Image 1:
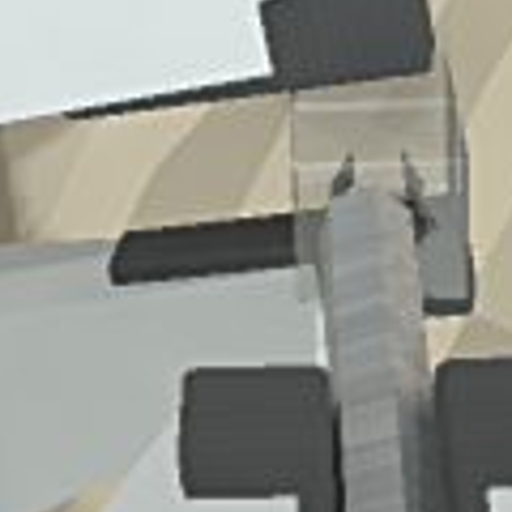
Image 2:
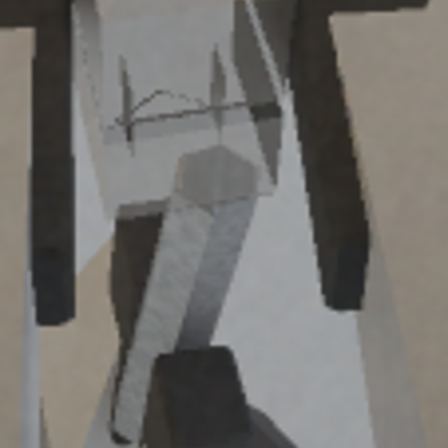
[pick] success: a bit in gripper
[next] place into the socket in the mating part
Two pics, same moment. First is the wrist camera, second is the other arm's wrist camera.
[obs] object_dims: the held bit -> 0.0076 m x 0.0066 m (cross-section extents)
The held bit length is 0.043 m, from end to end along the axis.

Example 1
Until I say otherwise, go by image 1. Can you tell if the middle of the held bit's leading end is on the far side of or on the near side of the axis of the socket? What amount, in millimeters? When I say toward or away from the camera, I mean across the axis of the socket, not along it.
near side, 3.7 mm

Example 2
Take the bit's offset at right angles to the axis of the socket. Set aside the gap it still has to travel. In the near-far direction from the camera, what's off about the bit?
It's too near the camera.

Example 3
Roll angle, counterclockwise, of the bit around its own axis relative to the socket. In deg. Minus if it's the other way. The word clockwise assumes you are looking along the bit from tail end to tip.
18

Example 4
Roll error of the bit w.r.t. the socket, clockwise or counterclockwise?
counterclockwise

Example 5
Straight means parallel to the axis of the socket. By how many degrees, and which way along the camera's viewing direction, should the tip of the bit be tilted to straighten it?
7° away from the camera

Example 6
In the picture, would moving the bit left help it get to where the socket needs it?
No
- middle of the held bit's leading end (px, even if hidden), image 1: [364, 220]
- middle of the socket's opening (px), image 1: [381, 233]
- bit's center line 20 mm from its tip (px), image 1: [379, 387]
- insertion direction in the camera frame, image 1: [-0.01, -0.43, 0.90]
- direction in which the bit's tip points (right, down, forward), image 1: [-0.02, -0.54, 0.84]
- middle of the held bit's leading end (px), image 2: [218, 176]
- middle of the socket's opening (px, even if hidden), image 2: [171, 138]
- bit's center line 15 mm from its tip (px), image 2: [189, 276]
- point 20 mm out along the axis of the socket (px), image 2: [167, 271]
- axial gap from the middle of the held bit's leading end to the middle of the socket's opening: 4.2 mm
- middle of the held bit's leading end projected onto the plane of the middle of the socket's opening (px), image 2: [220, 145]
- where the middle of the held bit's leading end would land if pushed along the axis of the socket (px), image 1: [362, 195]
